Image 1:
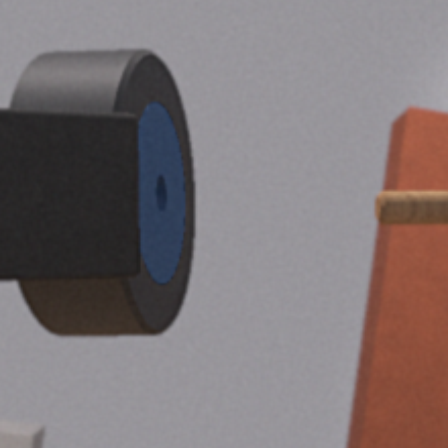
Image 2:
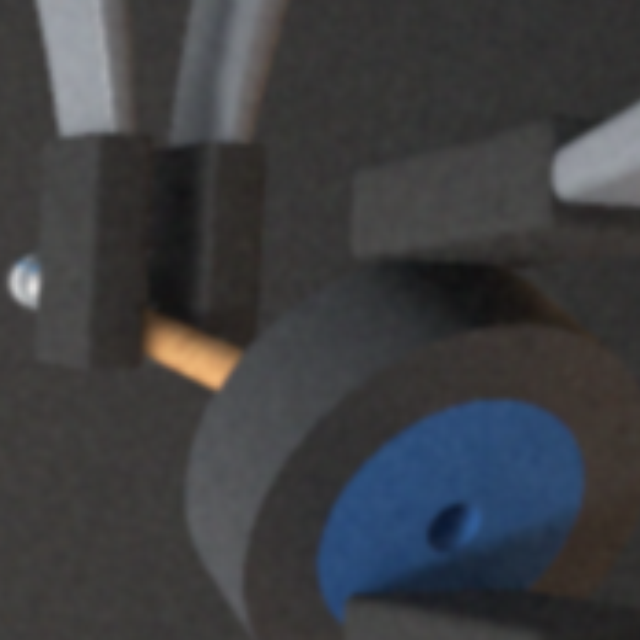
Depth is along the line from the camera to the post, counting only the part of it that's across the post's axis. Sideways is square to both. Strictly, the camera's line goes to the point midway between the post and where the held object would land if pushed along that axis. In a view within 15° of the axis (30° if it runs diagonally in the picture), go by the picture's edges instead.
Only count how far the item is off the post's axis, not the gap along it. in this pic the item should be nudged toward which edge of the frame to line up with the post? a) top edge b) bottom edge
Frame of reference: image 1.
b

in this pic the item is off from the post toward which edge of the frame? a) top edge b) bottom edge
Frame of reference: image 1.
a

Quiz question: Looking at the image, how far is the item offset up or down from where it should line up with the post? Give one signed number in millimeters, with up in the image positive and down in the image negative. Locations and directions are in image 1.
+3 mm

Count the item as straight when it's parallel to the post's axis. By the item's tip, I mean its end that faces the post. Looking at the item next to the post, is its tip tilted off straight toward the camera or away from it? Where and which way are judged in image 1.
Its tip is tilted off toward the camera.

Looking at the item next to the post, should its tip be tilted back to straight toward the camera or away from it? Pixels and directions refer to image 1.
Its tip should be tilted back away from the camera.
